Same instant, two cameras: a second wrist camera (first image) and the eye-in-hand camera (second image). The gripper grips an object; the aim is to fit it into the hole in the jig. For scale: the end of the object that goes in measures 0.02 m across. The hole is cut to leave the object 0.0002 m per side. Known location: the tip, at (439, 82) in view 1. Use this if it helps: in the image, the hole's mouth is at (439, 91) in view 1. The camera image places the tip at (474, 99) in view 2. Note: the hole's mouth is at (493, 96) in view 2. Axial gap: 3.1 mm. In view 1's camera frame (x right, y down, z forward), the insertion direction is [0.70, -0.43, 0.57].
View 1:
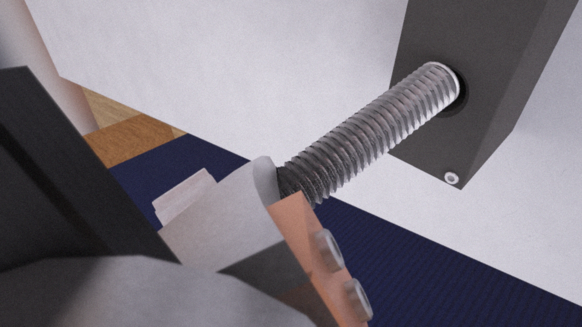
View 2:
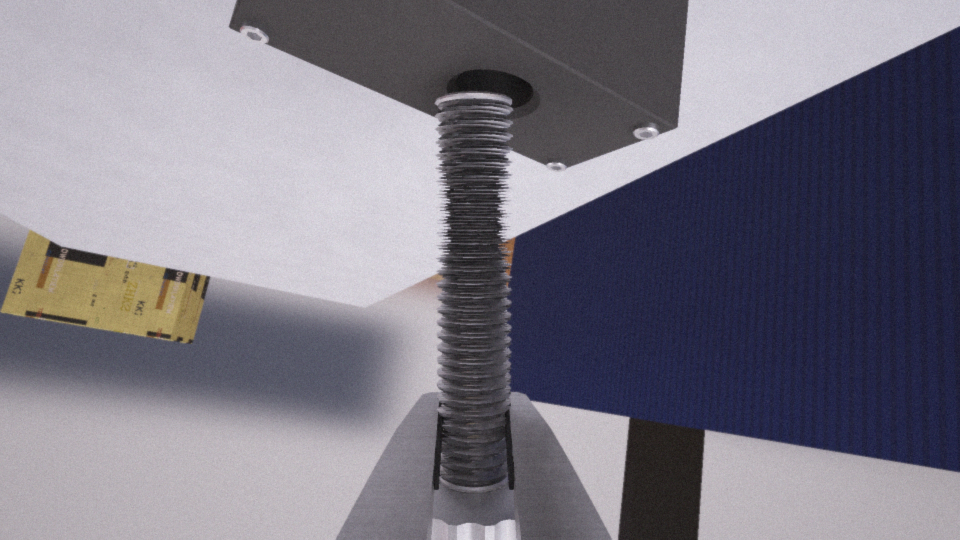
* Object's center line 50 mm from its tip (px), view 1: (350, 147)
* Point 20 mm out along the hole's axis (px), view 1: (416, 107)
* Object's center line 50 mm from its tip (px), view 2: (474, 295)
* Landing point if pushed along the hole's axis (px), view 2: (476, 87)
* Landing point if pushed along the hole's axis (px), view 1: (443, 79)

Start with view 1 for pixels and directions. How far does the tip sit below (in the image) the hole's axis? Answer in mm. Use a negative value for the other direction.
-5.3

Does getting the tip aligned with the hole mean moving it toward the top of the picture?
No

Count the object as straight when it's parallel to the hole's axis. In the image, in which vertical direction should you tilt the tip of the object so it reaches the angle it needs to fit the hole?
Down

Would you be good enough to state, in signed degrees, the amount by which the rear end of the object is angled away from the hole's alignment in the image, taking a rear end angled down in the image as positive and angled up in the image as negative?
+17°

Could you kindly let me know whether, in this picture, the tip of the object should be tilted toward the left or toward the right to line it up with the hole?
The tip should be tilted toward the left.
